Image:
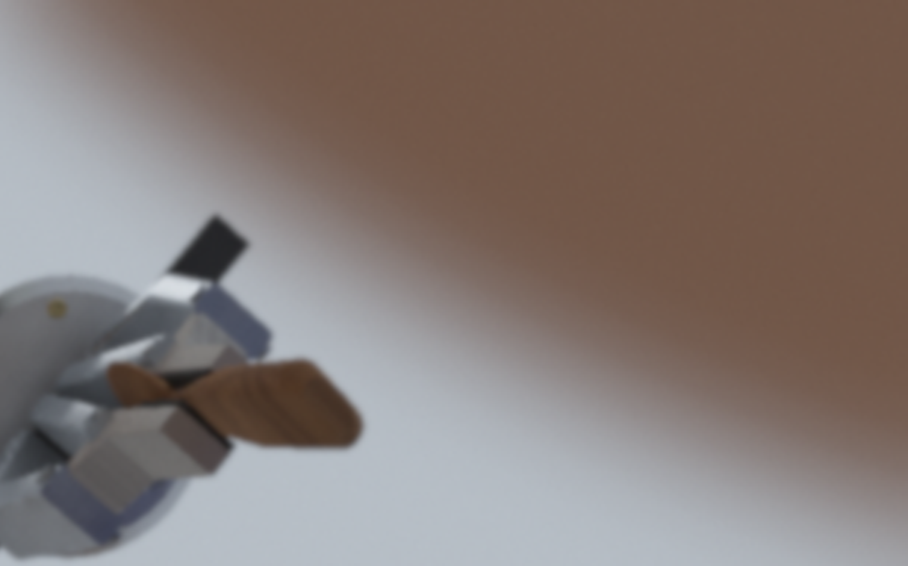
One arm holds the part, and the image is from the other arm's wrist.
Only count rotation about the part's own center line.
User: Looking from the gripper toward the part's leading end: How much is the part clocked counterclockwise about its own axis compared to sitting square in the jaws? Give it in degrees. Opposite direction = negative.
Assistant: +5
